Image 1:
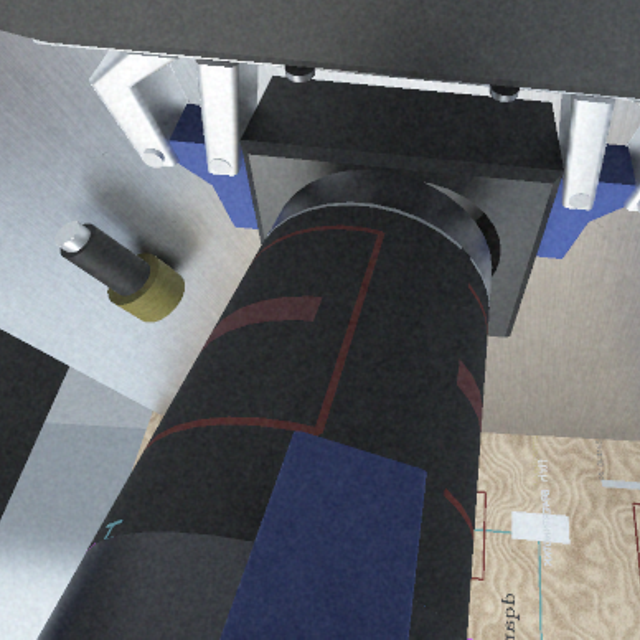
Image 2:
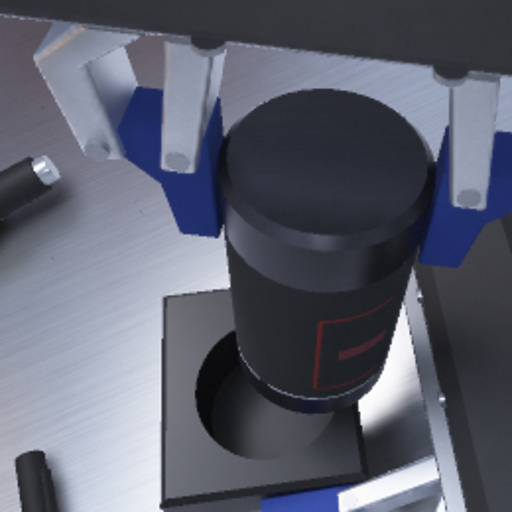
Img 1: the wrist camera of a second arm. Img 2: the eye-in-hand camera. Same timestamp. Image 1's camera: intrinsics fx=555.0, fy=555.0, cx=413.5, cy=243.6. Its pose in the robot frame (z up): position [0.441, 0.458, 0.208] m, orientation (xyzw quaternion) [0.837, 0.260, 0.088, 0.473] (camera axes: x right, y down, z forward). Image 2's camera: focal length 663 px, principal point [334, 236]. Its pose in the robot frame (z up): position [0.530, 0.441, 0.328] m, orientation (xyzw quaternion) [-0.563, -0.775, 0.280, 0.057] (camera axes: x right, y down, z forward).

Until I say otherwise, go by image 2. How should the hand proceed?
Swing the gripped can's rear end 7° left and 4° toward the camera, pivoting on its leading end. Shift the gripped can 16.3 mm left and 2.1 mm toward the camera. Then push it straight in.
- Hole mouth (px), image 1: [407, 252]
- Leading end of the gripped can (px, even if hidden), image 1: [382, 257]
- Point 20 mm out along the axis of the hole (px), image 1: [399, 318]
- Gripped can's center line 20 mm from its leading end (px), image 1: [360, 332]
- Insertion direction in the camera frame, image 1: [0.08, -0.72, 0.69]
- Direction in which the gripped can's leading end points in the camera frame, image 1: [0.15, -0.63, 0.76]
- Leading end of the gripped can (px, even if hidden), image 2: [313, 345]
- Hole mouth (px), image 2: [267, 385]
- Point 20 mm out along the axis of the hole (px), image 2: [259, 362]
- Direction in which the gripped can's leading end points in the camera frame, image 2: [-0.06, 0.60, 0.80]
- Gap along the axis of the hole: 16.9 mm
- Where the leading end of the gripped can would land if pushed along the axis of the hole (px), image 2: [316, 365]
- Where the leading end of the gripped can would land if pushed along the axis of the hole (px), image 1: [391, 201]
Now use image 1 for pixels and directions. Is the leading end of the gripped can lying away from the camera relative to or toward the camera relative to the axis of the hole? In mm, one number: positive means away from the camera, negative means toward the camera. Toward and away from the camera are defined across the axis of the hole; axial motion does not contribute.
-15.6
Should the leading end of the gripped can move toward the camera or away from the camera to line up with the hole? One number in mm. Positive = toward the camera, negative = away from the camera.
-15.6
